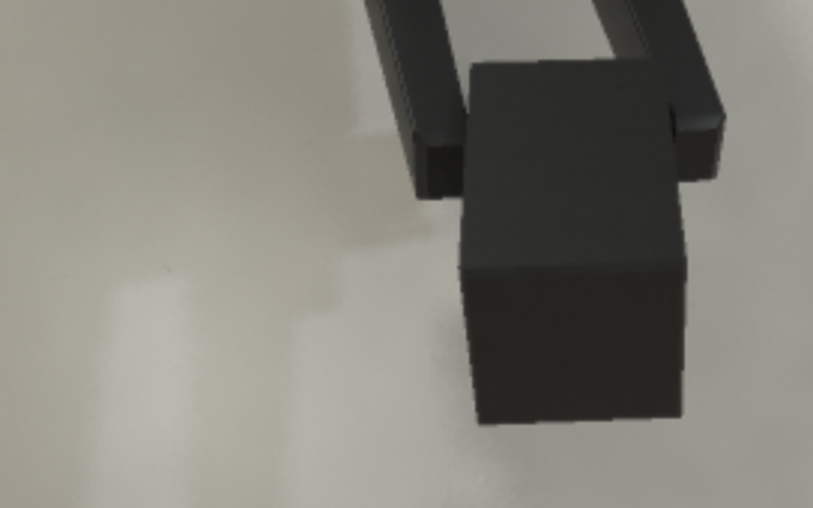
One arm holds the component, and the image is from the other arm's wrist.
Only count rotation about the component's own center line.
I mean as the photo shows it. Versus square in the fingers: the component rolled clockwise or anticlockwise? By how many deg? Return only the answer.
5° anticlockwise
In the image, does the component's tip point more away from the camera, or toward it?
toward
